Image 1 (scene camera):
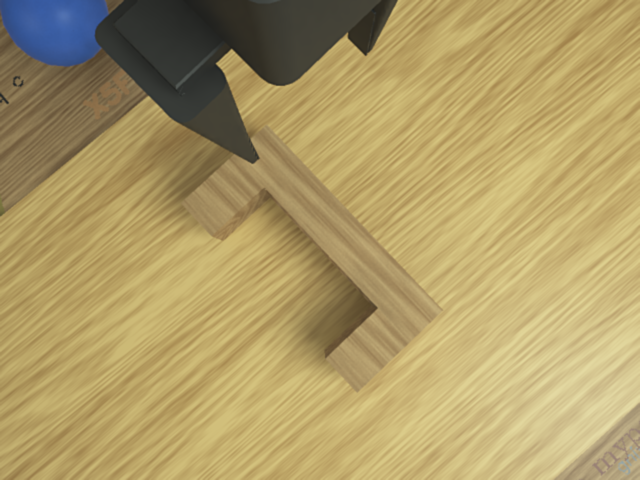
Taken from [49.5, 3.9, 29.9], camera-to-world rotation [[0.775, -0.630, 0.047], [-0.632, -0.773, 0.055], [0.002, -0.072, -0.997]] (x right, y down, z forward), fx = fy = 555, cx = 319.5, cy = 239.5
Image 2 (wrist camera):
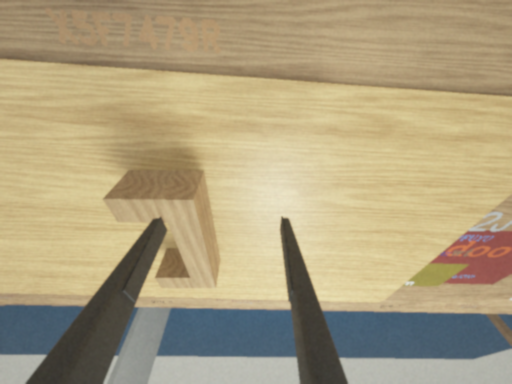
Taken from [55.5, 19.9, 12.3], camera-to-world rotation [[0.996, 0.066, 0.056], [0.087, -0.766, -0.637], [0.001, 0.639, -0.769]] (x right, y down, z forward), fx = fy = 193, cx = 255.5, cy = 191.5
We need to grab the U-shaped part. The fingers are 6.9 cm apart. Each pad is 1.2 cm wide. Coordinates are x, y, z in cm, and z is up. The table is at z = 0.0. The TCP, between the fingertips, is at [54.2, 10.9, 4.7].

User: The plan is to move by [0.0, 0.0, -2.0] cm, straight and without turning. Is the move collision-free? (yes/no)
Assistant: no
